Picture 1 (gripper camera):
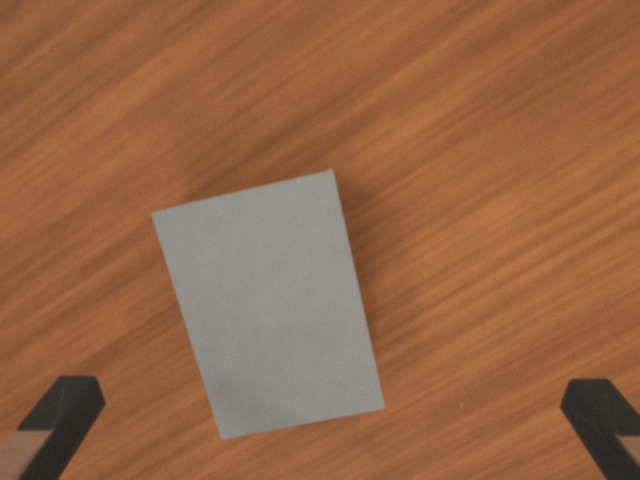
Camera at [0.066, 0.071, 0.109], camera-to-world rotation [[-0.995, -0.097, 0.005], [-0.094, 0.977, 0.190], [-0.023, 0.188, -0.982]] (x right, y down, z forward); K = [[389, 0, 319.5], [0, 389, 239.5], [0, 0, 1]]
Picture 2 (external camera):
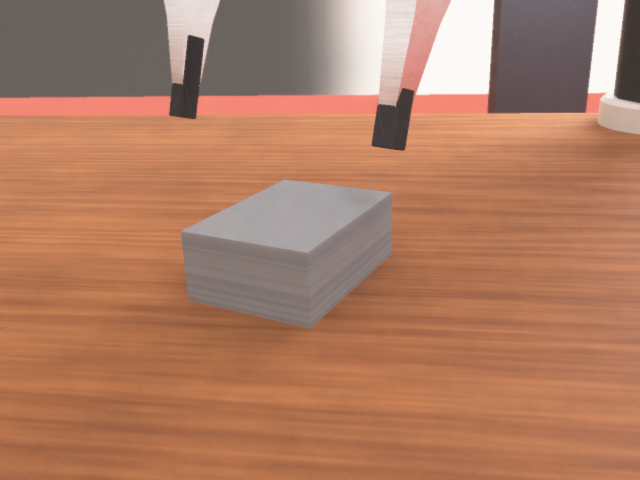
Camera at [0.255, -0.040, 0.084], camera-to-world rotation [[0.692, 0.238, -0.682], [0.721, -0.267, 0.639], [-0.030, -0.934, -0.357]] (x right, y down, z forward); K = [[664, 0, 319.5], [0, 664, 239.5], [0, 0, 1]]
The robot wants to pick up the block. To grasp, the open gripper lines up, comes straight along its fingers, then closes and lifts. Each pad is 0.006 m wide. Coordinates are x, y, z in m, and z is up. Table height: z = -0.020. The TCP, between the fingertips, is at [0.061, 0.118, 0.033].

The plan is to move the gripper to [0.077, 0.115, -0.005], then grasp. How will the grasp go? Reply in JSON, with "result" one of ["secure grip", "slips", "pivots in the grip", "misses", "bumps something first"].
{"result": "secure grip"}

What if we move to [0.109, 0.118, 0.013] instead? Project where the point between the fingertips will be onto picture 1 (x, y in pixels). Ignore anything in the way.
[149, 330]

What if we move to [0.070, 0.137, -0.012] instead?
[297, 360]
